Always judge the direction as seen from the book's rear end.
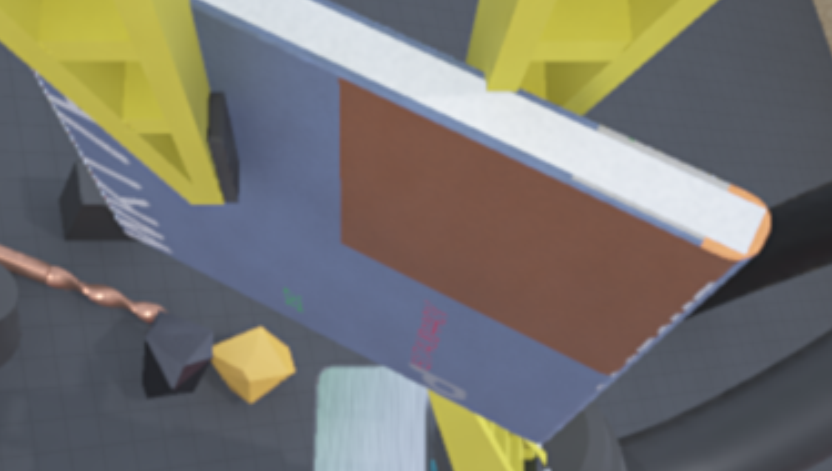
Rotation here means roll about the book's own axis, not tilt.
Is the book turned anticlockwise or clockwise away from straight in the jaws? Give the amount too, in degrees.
Clockwise, 29 degrees
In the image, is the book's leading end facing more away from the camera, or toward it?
Away
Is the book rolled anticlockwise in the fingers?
No
